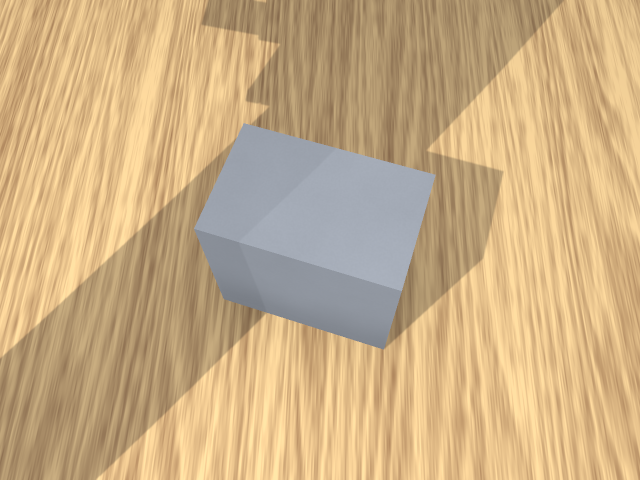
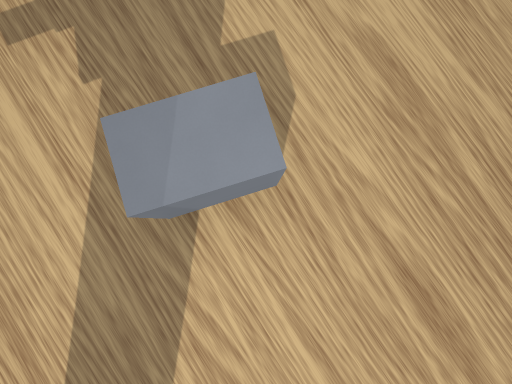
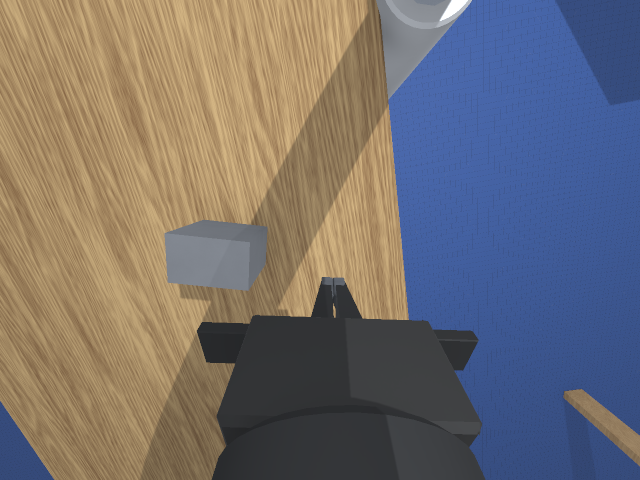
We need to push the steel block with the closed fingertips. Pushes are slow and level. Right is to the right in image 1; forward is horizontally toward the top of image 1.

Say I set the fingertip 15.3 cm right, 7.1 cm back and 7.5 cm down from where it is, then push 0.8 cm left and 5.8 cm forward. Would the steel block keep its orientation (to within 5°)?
No.
